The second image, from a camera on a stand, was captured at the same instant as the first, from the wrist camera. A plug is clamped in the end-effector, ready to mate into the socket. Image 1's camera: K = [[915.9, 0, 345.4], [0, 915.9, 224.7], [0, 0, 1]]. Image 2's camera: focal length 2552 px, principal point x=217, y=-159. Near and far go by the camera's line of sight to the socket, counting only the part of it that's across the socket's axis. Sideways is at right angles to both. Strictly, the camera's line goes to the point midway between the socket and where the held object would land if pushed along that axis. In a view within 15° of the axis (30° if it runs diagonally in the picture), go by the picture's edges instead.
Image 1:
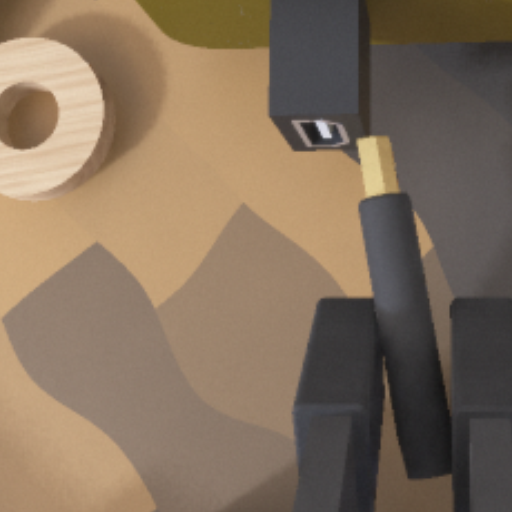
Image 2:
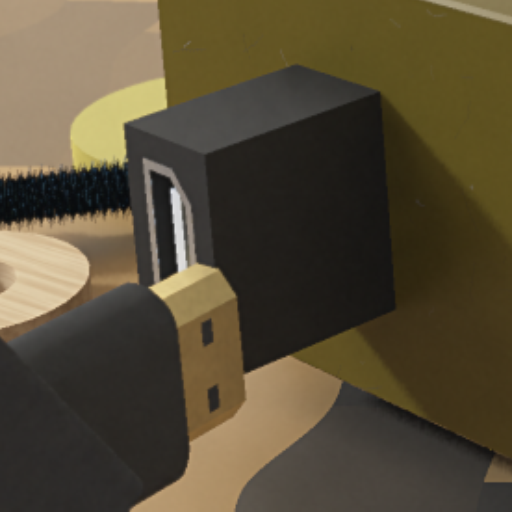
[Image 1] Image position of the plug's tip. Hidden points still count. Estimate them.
x=375, y=146
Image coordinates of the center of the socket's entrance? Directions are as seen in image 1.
x=323, y=134
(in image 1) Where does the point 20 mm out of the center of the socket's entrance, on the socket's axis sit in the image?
x=322, y=271
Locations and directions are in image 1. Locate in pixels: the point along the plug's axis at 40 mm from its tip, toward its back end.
x=422, y=412
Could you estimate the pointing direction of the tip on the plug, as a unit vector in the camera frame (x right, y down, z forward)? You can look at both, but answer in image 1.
[-0.16, -0.97, 0.16]
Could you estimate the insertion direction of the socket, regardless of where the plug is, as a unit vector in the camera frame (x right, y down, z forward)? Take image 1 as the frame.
[0.00, -0.99, 0.14]
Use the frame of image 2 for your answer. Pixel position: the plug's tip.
x=224, y=341
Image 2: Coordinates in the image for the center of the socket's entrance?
x=173, y=251
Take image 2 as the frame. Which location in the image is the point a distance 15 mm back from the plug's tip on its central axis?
x=105, y=407
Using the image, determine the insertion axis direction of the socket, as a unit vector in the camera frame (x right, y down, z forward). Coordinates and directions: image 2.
[0.79, -0.21, 0.58]
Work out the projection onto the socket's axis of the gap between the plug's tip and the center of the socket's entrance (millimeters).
0.5 mm
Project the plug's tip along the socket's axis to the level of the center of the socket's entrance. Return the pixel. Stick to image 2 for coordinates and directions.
x=228, y=339
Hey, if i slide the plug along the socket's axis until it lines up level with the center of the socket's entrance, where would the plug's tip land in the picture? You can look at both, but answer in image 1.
x=375, y=143
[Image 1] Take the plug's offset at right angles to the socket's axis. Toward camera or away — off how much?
5.6 mm away from the camera.
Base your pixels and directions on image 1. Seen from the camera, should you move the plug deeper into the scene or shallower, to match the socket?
Shallower
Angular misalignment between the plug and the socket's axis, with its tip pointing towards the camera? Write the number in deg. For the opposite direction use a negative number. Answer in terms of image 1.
-1
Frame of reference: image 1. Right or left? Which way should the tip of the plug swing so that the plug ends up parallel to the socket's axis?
right
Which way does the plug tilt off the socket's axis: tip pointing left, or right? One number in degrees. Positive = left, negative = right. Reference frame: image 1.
10
